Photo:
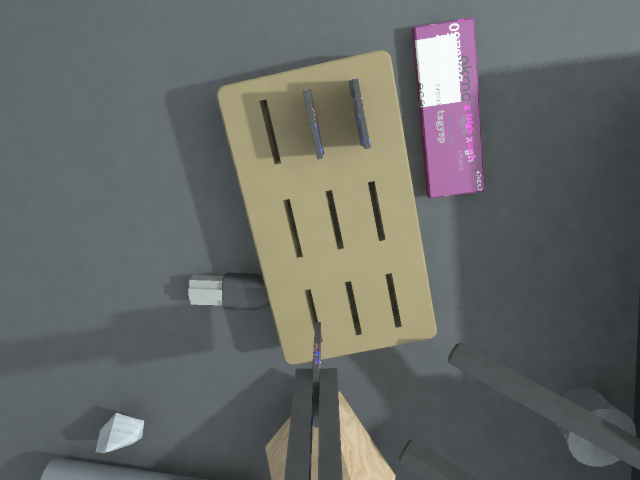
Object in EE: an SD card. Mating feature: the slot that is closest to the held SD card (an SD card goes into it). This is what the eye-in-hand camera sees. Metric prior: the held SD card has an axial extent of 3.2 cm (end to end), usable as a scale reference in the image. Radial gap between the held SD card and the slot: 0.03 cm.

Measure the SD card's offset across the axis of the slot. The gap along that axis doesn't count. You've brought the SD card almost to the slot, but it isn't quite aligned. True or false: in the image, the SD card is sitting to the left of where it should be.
False

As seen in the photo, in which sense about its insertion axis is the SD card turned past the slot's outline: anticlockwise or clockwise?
clockwise

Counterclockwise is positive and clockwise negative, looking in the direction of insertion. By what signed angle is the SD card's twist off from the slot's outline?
-12°

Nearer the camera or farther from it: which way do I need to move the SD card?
Nearer the camera.

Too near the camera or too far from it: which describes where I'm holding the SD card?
Too far from it.

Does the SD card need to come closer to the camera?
Yes.
